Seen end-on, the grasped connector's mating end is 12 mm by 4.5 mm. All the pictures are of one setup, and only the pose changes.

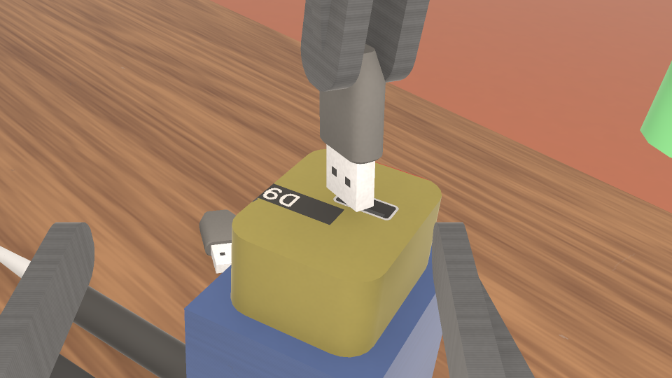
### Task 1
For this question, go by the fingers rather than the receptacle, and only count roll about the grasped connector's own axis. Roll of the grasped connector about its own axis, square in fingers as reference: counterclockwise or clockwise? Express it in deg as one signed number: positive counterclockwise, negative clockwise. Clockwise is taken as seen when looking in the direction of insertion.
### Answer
-0.3

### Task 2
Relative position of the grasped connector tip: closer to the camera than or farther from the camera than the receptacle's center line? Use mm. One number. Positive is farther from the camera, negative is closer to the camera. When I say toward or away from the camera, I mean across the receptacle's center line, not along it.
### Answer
-3.1

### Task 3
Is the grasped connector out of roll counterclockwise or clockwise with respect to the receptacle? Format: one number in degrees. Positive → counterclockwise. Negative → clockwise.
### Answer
-31.0

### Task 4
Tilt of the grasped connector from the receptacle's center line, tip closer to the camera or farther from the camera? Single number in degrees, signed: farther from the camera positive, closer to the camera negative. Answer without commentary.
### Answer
-1.9

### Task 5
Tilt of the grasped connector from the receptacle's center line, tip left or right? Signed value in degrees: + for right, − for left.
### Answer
5.2
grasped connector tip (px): (349, 197)

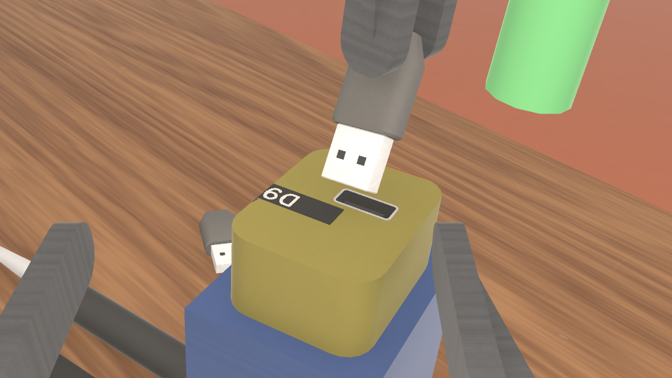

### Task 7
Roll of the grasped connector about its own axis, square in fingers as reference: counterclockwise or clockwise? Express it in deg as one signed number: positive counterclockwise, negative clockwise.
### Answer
1.8

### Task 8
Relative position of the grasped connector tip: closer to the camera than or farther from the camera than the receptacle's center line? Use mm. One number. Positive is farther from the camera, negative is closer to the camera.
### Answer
-3.8

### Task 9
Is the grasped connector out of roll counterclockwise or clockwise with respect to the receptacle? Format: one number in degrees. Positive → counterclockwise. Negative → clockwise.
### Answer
-13.1

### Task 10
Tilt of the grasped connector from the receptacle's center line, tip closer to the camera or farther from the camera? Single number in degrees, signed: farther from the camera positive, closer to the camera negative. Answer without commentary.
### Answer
-31.7

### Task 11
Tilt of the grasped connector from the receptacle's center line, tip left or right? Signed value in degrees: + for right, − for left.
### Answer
-10.2
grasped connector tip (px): (348, 185)
